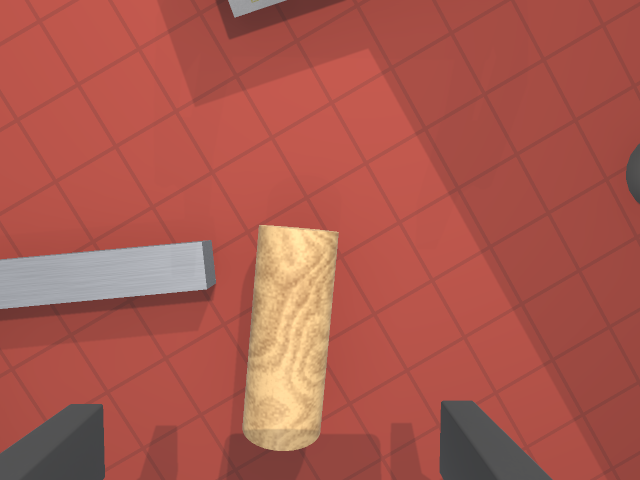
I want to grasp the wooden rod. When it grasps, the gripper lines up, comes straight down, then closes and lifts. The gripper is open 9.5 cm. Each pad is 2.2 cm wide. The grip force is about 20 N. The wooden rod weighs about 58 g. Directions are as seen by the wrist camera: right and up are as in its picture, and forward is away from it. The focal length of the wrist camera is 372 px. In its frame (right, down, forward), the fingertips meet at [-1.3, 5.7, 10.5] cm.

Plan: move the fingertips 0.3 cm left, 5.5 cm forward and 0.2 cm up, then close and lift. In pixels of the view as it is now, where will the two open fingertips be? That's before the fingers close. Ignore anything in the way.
[171, 366] and [392, 364]

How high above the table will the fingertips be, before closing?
3.1 cm

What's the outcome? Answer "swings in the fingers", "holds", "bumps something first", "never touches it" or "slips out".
slips out

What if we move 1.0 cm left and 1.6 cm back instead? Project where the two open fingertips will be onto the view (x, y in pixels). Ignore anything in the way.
[22, 477] and [417, 471]
